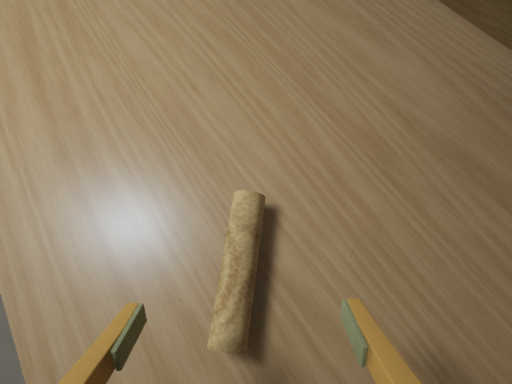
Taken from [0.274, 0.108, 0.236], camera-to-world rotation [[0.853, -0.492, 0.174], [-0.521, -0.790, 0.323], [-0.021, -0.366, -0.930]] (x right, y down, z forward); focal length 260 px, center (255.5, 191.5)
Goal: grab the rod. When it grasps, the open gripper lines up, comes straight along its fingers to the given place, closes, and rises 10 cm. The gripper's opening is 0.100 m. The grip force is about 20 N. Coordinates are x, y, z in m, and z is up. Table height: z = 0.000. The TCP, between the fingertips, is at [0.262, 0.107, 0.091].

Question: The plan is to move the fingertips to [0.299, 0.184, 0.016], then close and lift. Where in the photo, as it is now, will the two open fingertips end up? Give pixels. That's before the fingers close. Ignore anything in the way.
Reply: [185, 203] and [296, 200]

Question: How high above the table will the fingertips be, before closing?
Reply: 0.016 m

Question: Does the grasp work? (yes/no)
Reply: yes

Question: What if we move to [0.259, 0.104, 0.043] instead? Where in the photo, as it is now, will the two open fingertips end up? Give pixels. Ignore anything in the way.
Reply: [173, 314] and [320, 311]

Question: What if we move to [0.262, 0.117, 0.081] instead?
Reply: [145, 294] and [324, 290]

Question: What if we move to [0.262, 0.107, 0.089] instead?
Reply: [147, 311] and [339, 307]
